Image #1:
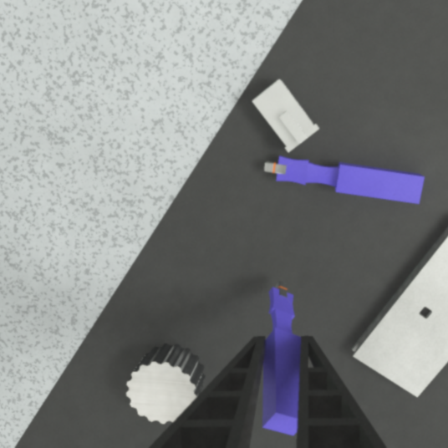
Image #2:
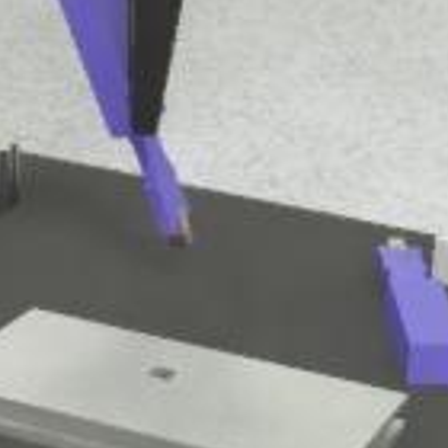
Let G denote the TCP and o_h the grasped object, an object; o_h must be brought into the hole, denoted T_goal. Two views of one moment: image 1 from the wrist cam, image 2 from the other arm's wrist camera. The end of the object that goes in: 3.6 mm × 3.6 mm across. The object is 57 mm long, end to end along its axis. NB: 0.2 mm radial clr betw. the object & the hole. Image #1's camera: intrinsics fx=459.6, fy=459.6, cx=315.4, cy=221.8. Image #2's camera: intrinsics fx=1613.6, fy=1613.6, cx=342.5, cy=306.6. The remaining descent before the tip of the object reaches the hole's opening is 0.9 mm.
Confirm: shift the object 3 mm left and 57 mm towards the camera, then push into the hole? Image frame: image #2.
No. Swing the object's rear end 19.6° right and 8.7° away from the camera, pivoting on its tip. Roll it 3.5° clockwise, as seen from its rear end. Then make that move, and slide it straight in.
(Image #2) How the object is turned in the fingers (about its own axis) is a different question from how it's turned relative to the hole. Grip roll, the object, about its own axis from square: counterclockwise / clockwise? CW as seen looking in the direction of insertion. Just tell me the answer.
Clockwise
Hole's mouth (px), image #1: (425, 312)
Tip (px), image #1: (281, 284)
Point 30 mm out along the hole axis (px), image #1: (446, 352)
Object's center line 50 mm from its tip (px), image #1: (284, 400)
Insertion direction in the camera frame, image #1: [0.01, -0.24, 0.97]
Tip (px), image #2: (183, 243)
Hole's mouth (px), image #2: (163, 372)
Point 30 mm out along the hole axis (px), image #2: (168, 199)
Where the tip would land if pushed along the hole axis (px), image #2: (183, 247)
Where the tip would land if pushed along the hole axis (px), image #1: (281, 284)
